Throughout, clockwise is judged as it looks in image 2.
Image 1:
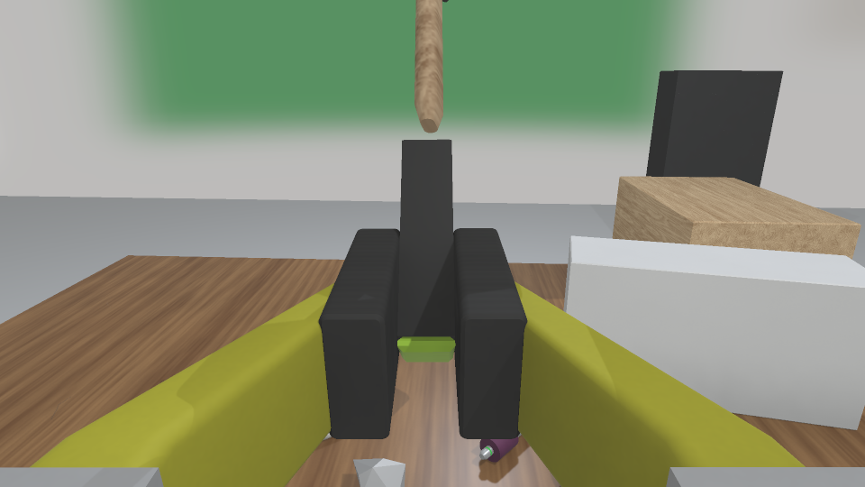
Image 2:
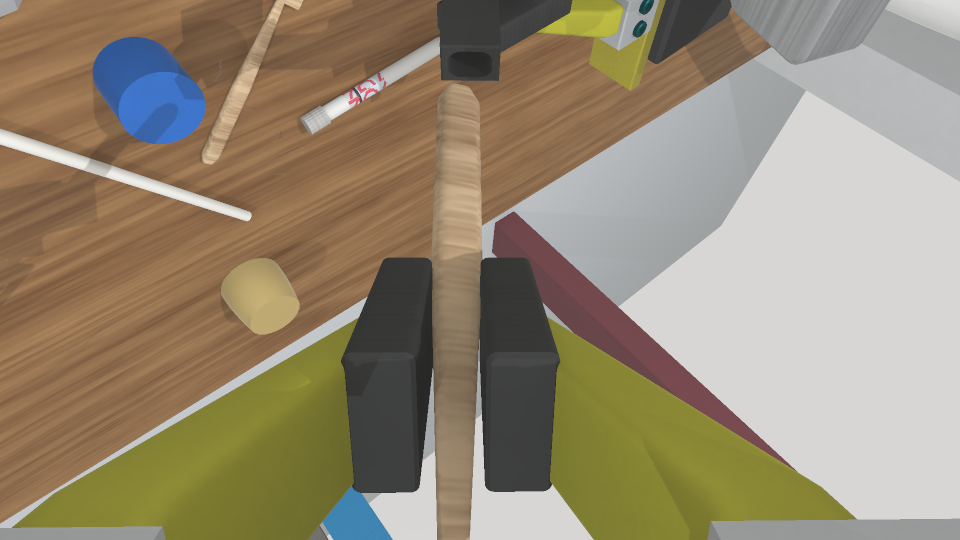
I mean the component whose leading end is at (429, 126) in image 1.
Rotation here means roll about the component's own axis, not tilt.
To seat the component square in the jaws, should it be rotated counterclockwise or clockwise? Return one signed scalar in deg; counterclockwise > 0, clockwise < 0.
15.8
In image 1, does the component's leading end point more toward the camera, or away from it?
toward
